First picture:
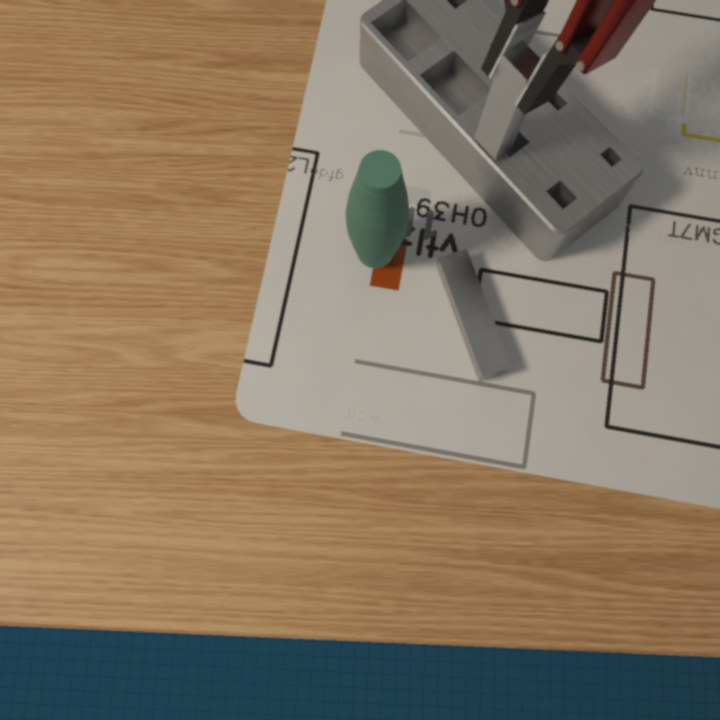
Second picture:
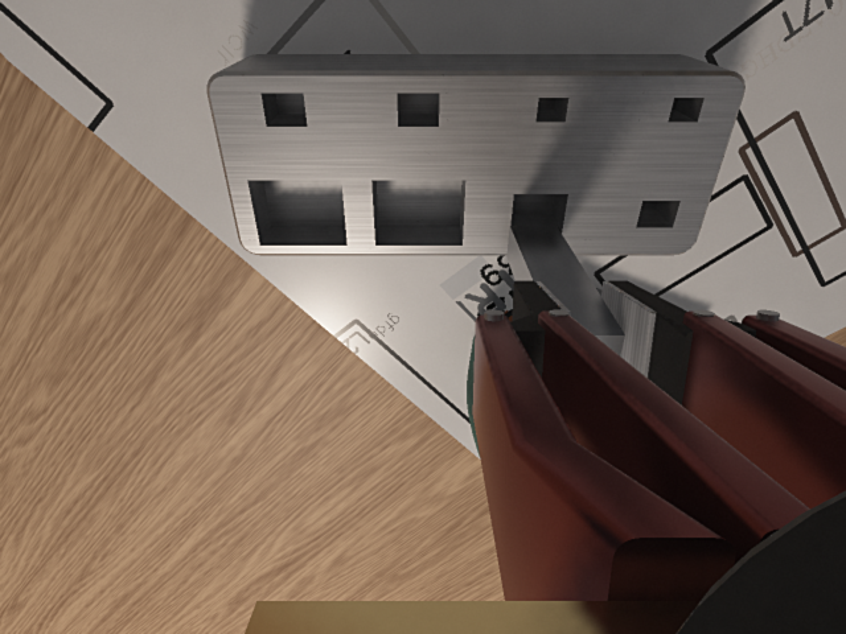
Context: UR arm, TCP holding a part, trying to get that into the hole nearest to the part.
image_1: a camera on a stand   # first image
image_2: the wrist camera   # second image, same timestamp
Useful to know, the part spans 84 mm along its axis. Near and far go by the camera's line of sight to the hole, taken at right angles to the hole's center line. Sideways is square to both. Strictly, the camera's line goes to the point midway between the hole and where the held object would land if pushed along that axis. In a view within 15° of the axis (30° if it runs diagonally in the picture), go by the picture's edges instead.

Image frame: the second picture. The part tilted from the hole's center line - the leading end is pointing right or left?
Left

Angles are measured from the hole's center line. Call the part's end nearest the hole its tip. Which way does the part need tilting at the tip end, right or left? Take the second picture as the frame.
Right

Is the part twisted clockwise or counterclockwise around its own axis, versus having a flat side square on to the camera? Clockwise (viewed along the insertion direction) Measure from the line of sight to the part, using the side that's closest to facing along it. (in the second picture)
Clockwise

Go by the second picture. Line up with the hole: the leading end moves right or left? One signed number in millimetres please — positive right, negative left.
+7

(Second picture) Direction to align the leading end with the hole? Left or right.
Right

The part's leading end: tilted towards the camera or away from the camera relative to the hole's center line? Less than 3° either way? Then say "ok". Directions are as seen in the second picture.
ok

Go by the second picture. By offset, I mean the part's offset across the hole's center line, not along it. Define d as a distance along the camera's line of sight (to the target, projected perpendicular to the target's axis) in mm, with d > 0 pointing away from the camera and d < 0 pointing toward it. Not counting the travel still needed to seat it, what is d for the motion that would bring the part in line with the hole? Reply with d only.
-9

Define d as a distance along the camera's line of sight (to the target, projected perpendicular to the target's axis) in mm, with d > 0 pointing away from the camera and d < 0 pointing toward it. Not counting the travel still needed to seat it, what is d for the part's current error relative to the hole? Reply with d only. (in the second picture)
9
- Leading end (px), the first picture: x=493, y=142
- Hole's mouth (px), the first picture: x=507, y=137
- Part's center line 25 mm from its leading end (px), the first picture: x=501, y=120
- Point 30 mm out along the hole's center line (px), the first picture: x=516, y=111
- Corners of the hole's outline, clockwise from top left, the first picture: x=485, y=132, x=506, y=117, x=529, y=142, x=509, y=157
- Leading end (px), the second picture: x=531, y=241
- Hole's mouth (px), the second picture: x=538, y=214
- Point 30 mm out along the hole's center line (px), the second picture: x=553, y=245
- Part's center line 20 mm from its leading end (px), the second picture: x=540, y=261
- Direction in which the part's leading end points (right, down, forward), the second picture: [-0.02, -0.53, 0.85]
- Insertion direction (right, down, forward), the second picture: [0.00, -0.56, 0.83]
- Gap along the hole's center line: 3 mm
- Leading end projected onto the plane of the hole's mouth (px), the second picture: x=529, y=238
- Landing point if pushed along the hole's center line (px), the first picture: x=492, y=144

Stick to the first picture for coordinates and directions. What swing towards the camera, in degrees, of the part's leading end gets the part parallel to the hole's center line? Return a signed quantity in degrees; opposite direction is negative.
-1

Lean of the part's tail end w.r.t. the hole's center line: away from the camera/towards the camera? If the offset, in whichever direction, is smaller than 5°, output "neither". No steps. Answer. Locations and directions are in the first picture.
neither
